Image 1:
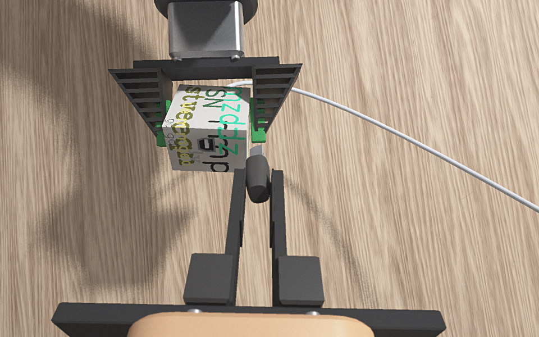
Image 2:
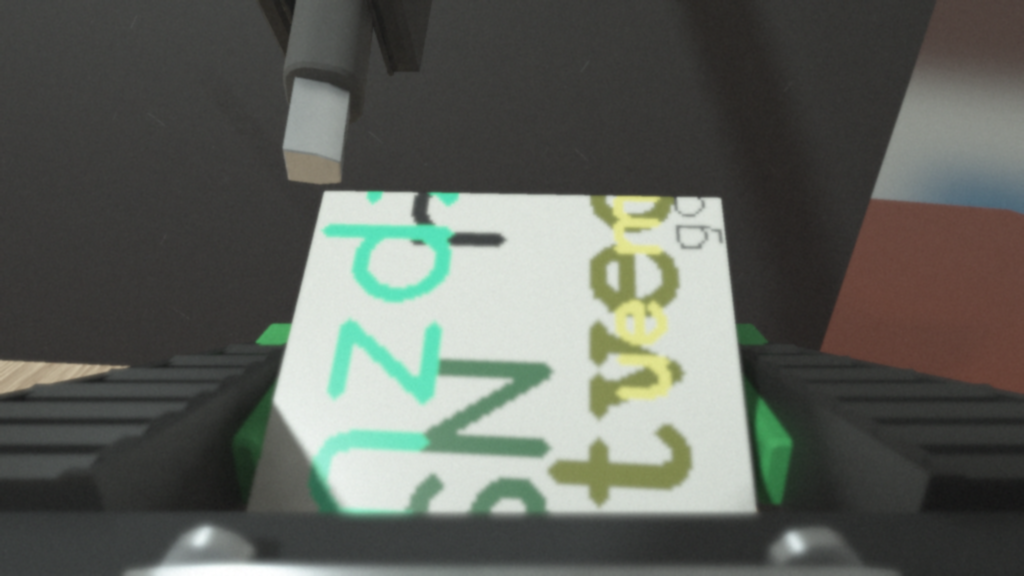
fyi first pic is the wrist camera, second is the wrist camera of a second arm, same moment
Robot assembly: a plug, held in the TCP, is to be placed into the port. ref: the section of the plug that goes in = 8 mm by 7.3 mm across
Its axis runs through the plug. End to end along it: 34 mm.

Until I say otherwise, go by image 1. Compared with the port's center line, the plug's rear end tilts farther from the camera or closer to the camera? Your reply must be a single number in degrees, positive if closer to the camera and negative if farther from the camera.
6
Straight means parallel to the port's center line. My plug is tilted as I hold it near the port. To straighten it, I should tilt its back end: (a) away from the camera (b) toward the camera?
a
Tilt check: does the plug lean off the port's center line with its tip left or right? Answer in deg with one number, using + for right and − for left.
-1
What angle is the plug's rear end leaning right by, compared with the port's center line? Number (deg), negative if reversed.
1
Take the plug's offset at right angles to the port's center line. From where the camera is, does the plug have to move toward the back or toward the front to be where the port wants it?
back
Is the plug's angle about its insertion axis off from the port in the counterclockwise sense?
Yes.
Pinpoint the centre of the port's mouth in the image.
(206,144)
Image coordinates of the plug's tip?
(257,151)
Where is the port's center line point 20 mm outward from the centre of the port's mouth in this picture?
(200,169)
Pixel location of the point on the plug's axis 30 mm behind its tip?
(258,188)
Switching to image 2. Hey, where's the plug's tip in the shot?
(313,169)
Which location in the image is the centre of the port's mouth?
(522,245)
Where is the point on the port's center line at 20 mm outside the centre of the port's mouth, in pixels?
(529,130)
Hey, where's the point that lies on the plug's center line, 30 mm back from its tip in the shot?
(338,3)
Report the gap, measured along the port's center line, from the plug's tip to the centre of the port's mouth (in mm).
8.9 mm
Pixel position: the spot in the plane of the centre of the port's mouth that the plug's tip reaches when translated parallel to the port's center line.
(299,223)
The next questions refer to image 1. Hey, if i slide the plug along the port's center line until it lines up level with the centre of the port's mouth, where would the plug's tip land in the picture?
(257,141)
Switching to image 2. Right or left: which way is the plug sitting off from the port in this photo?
left
